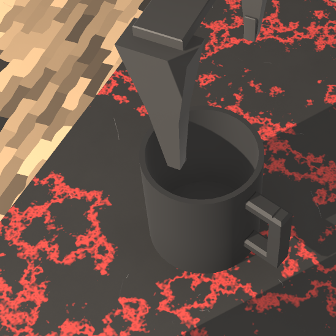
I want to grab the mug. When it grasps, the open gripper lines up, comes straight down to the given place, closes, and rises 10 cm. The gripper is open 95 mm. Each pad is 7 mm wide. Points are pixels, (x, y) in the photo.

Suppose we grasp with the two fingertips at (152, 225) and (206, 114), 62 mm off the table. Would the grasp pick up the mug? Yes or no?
Yes
